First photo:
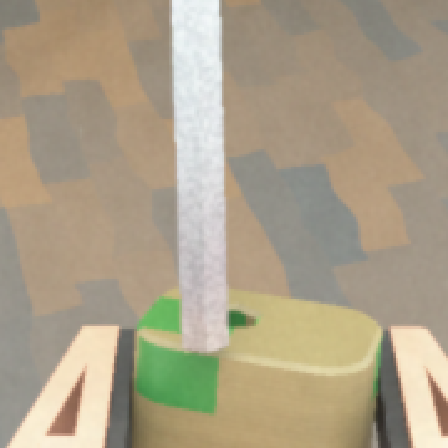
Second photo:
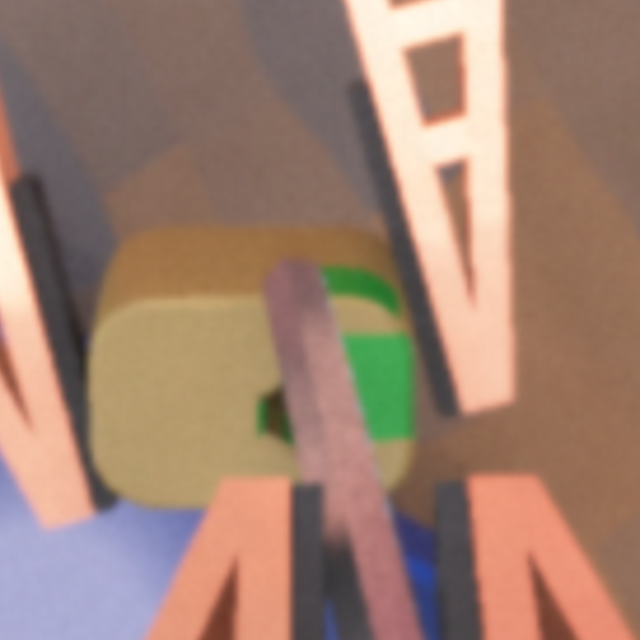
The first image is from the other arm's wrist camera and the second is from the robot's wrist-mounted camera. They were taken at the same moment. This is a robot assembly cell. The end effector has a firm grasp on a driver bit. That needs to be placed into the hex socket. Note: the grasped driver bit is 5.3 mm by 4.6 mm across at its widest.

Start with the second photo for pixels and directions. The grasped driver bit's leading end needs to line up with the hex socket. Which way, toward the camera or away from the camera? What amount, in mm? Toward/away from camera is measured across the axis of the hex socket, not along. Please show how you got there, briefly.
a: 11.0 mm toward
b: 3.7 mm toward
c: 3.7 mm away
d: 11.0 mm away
The second photo: tip at (294, 286), hex socket at (297, 417)
The first photo: tip at (204, 345), hex socket at (231, 315)
Let g be the gap along the axis, d the offset away from the second photo's camera, and s the offset to the right in the second photo
s ≈ -0.3 mm
In the second photo it looks -9.6 mm out along the axis: 0.41 g + 0.91 d = -9.6
In the first photo it looks -3.1 mm out along the axis: 0.92 g + 0.37 d + 0.09 s = -3.1
Solving: g = 1.1 mm, d = -11.0 mm
Final answer: d
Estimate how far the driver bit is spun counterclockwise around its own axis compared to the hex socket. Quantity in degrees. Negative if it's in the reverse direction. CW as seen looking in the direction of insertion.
19
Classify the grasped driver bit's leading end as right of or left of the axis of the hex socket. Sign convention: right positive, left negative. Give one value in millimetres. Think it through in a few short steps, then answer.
Tip at (294, 286), hex socket at (297, 417)
Gap along the axis ≈ 1.2 mm
Pushed straight in, it lands at (294, 280)
Its miss has a component of 4.3 px left
Scale that way ≈ 13.08 px/mm
Offset = 4.3 / 13.08 = 0.3 mm
Final answer: -0.3
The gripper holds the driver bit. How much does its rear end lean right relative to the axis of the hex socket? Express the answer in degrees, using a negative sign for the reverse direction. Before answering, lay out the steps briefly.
Tip at (294, 286)
50 mm back along its center line: (374, 610)
If it were straight, that would be at (290, 614)
The difference has a component of 84.2 px right
At about 17.58 px/mm, that's 84.2 / 17.58 = 4.8 mm
Its rear end leans asin(4.8 / 50) = 6° that way, so its tip points left
Final answer: 6
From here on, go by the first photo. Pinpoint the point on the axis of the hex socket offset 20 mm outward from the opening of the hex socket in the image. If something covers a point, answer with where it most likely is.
(243, 135)
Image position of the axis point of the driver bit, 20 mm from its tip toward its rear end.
(199, 149)
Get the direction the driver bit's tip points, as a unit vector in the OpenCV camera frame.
[0.03, 0.99, 0.14]
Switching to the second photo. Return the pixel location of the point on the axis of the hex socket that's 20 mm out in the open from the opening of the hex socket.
(296, 538)
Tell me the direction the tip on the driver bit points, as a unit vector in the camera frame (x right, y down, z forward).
[-0.08, -0.18, 0.98]
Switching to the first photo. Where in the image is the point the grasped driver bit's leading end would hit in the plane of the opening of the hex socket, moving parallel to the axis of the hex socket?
(204, 356)
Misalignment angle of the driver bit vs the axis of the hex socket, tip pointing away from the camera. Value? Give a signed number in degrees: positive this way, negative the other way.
-1
